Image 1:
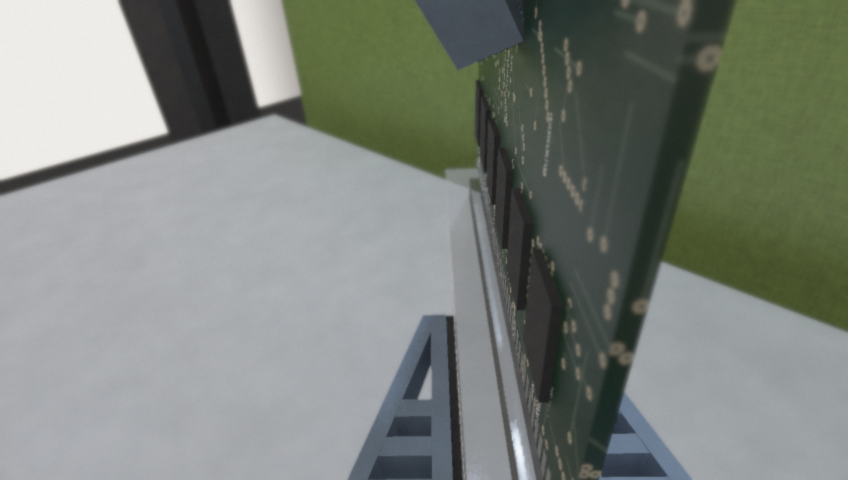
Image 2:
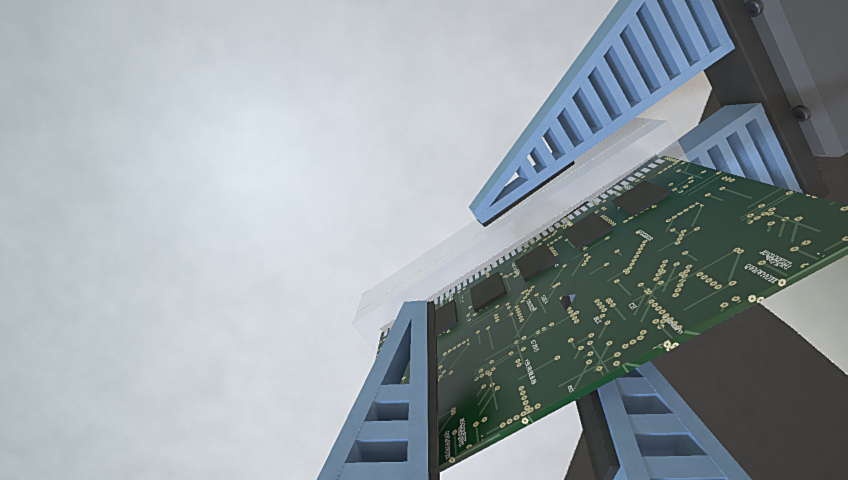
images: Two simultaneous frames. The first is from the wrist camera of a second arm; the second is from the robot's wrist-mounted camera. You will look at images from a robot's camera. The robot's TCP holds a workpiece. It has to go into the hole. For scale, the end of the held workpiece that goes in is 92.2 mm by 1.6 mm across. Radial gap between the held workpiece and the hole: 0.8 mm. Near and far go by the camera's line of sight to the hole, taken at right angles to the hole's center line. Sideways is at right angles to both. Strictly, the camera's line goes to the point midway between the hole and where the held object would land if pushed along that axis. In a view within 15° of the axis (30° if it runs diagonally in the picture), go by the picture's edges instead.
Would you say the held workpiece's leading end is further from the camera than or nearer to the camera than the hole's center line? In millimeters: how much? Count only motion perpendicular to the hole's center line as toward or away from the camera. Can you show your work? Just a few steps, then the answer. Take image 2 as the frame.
Image 2: leading end at (513, 252), hole at (511, 251)
Image 1: leading end at (503, 270), hole at (496, 287)
Let g be the gap along the axis, d the offset away from image 2's camera, and s the offset to the right in image 2
s ≈ 0.5 mm
In image 2 it looks 0.6 mm out along the axis: 0.36 g + 0.93 d = 0.6
In image 1 it looks 3.1 mm out along the axis: 0.79 g - 0.02 d - 0.62 s = 3.1
Solving: g = 4.3 mm, d = -1.0 mm
Final answer: nearer, 1.0 mm
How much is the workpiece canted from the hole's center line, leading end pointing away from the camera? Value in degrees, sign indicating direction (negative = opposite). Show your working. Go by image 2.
Leading end at (513, 252)
50 mm back along its center line: (559, 343)
If it were straight, that would be at (561, 342)
The difference has a component of 0.1 px further from the camera
At about 4.9 px/mm, that's 0.1 / 4.9 = 0.0 mm
Its rear end leans asin(0.0 / 50) = 0° that way
Final answer: 0
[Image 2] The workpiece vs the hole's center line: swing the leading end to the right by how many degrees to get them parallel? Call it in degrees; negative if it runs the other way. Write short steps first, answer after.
Leading end at (513, 252)
50 mm back along its center line: (559, 343)
If it were straight, that would be at (561, 342)
The difference has a component of 1.8 px to the left
At about 5.66 px/mm, that's 1.8 / 5.66 = 0.3 mm
Its rear end leans asin(0.3 / 50) = 0° that way
Final answer: 0
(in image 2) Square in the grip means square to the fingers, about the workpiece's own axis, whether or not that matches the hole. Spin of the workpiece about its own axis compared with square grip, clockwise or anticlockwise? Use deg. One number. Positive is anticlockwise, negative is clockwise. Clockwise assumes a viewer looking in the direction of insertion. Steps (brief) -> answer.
Across its leading end, its midline runs from (388, 330) to (656, 162)
Square in the fingers, that would run from (359, 259) to (672, 245)
So it's rolled about 32° anticlockwise
Final answer: 32
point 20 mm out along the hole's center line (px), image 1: (501, 188)
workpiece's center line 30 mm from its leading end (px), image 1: (513, 98)
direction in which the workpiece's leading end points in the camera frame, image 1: [0.05, 0.84, 0.54]
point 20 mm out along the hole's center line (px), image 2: (524, 277)
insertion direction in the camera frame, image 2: [0.02, -0.31, 0.95]
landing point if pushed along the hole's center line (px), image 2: (511, 247)
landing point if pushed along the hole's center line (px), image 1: (501, 289)
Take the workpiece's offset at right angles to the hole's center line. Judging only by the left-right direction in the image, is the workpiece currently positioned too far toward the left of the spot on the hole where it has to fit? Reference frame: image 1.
No
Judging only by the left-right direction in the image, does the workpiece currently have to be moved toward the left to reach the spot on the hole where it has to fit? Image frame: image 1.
Yes
